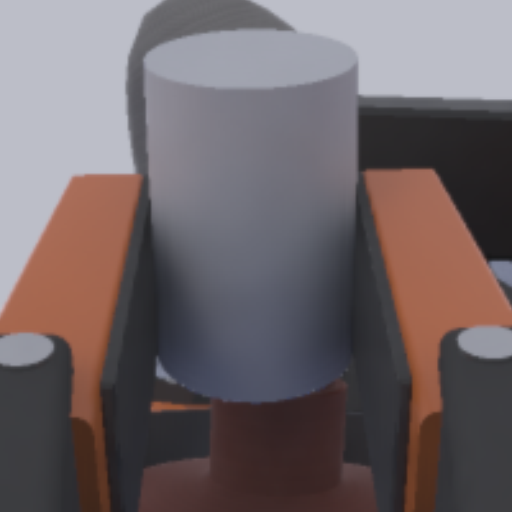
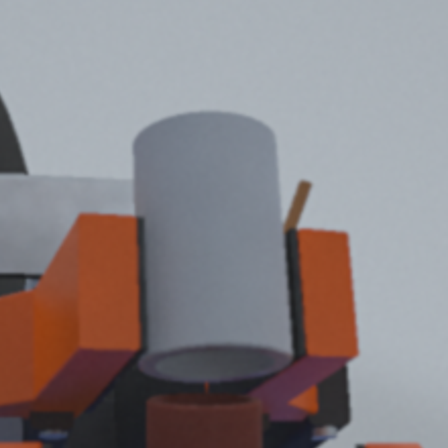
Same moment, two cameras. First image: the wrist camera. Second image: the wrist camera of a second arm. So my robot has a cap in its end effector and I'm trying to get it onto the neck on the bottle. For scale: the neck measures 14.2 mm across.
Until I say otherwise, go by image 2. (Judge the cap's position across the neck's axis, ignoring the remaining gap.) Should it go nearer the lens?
Yes
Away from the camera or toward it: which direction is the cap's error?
Away from the camera.
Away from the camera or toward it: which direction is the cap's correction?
Toward the camera.
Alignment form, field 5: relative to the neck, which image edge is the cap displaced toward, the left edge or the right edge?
Right edge
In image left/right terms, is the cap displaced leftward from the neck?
No
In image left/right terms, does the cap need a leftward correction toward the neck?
Yes
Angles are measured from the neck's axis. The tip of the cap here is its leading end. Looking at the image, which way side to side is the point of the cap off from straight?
Right
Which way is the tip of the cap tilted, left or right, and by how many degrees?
Right, 3 degrees
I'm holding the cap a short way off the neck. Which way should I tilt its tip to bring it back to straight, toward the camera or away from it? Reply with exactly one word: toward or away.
away
